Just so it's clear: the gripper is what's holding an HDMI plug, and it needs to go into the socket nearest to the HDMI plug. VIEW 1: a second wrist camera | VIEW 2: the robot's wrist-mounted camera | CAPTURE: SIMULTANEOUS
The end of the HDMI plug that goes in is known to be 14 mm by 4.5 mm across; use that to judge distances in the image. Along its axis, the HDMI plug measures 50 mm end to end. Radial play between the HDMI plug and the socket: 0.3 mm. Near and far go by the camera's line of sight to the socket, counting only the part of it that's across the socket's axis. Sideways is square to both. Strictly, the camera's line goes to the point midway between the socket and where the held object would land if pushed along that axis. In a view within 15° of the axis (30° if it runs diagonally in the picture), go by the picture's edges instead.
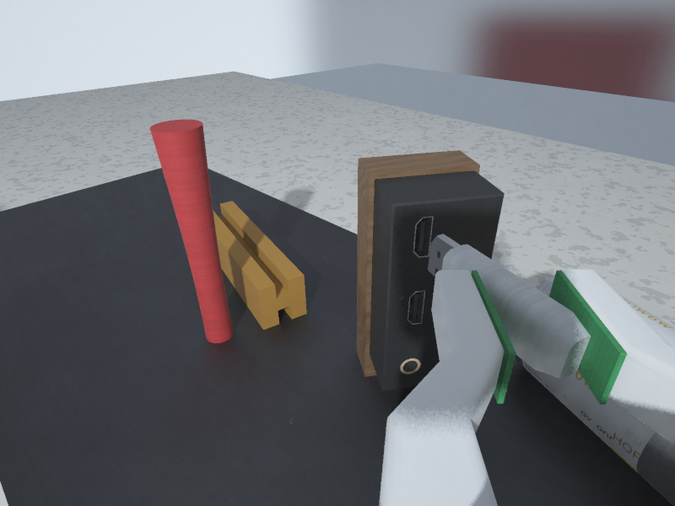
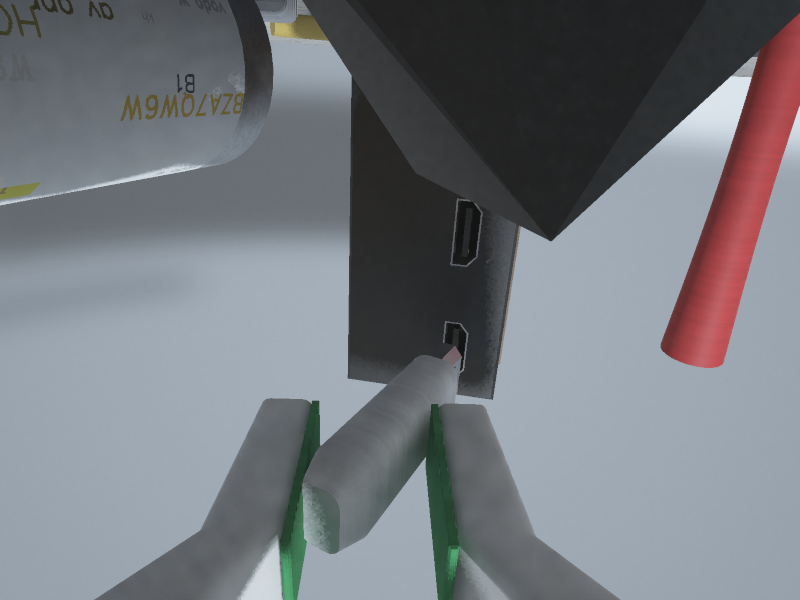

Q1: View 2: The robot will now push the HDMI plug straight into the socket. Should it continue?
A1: Not yet. Swing the HDMI plug's tail end 18° to the right, pivoting on its tip. Then slide it straight in.
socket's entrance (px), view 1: (422, 237)
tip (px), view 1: (434, 254)
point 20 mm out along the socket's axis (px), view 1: (446, 269)
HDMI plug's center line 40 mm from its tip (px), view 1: (540, 331)
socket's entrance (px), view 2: (454, 350)
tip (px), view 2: (450, 372)
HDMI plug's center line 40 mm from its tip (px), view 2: (354, 478)
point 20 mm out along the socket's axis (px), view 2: (446, 395)
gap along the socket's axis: 10.7 mm
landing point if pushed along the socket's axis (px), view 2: (454, 349)
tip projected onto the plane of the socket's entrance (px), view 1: (422, 238)
